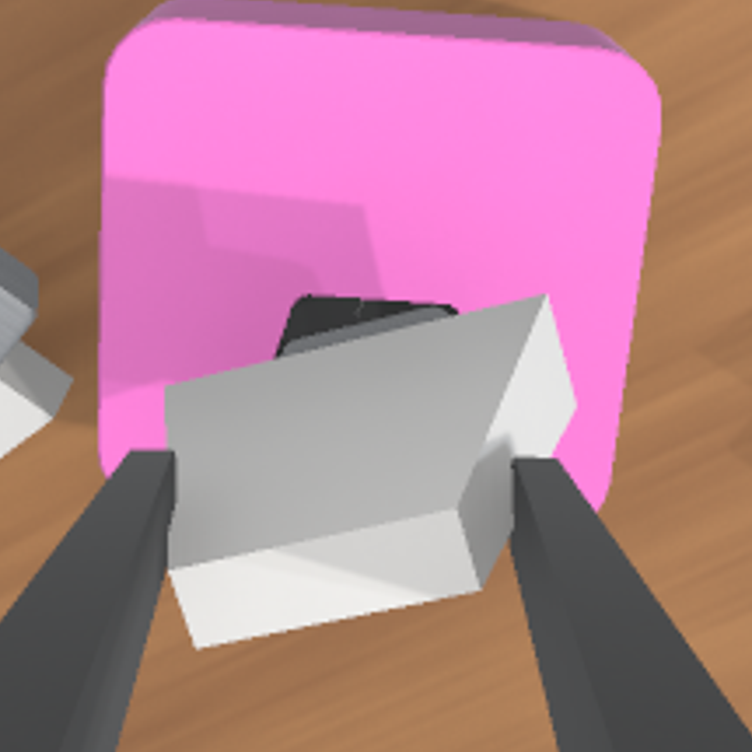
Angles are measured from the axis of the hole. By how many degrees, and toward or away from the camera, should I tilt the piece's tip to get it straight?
2 degrees, toward the camera.

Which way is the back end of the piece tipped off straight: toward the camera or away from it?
The back end is tipped toward the camera.

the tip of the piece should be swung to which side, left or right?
left

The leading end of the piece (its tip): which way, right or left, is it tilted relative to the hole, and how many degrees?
Right, 5°

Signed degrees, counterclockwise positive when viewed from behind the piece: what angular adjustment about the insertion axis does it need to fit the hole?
-20
